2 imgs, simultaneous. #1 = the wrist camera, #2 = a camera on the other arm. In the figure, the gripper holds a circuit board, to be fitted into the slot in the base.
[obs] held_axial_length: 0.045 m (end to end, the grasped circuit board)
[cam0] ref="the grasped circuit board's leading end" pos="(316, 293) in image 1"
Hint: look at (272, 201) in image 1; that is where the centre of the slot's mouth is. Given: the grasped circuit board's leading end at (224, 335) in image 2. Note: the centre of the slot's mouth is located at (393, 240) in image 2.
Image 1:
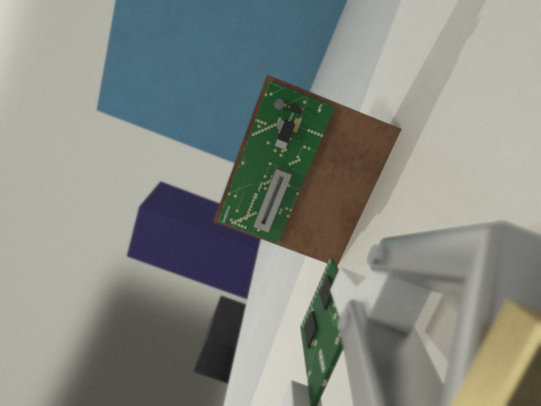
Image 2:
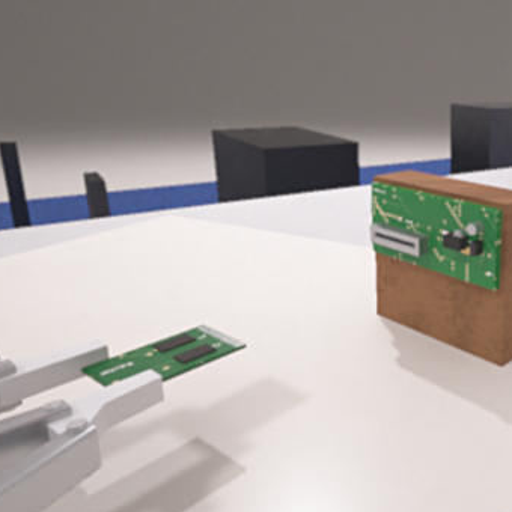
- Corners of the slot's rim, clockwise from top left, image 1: (280, 177), (283, 178), (264, 224), (261, 223)
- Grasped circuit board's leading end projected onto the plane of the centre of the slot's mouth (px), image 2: (390, 276)
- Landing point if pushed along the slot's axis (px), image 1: (304, 218)
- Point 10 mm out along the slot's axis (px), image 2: (378, 244)
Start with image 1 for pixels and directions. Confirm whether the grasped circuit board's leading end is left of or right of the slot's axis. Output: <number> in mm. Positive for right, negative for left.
17.6
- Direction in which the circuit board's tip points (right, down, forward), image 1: [0.00, -0.19, 0.98]
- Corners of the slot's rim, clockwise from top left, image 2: (374, 232), (413, 244), (413, 248), (374, 236)
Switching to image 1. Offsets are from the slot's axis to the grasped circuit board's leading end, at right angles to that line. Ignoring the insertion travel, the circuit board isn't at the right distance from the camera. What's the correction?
Bring it closer to the camera.
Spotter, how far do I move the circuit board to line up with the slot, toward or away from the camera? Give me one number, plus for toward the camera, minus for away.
+11.5 mm
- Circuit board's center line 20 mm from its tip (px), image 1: (323, 318)
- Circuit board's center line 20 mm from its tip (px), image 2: (174, 354)
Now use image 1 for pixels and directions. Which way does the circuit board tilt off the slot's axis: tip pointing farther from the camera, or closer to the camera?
Farther
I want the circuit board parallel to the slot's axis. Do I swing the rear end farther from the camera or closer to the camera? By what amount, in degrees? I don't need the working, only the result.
5° farther
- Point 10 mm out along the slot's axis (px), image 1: (271, 206)
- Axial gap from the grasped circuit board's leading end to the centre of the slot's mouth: 88.6 mm
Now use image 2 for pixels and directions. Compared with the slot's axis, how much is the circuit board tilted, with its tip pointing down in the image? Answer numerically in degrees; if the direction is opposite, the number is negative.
-1
